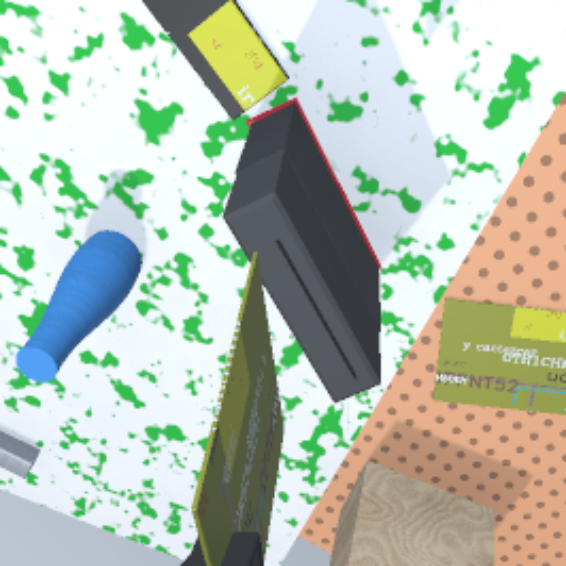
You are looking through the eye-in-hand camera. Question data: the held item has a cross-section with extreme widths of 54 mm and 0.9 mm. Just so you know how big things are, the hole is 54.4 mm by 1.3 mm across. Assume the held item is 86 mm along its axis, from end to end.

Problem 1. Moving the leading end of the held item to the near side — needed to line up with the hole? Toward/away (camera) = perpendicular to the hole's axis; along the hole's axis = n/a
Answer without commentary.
No
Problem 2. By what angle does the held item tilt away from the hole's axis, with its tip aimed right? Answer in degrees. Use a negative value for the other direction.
1
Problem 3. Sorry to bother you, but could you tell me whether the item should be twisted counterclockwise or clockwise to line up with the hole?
Counterclockwise
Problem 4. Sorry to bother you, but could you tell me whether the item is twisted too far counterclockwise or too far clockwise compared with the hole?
Clockwise
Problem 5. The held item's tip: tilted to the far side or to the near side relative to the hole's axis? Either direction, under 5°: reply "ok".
Near side
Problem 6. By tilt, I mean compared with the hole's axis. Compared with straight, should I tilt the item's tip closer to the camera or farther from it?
Farther from the camera.
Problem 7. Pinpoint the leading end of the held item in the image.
(270, 347)
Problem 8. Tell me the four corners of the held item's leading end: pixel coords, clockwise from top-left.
(254, 256), (258, 256), (283, 424), (280, 424)
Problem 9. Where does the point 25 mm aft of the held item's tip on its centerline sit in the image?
(258, 408)
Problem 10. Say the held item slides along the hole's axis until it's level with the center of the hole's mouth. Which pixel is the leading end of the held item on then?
(285, 254)
